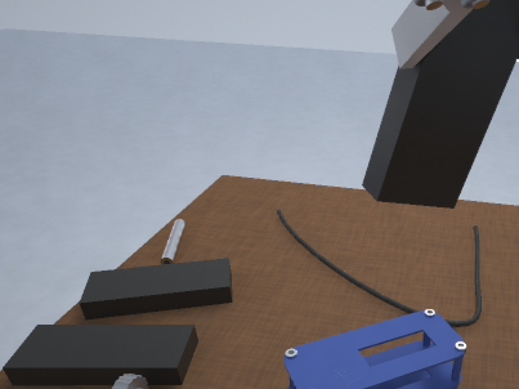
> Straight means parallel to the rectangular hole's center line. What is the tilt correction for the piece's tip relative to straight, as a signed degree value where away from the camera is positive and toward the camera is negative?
+5°
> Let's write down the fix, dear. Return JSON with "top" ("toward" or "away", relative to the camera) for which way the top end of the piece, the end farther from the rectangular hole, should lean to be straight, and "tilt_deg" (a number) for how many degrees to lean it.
{"top": "toward", "tilt_deg": 5}
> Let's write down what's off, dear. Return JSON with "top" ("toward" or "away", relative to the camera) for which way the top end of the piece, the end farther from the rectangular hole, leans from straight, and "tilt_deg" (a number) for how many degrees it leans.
{"top": "away", "tilt_deg": 5}
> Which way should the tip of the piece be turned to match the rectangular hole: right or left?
Right
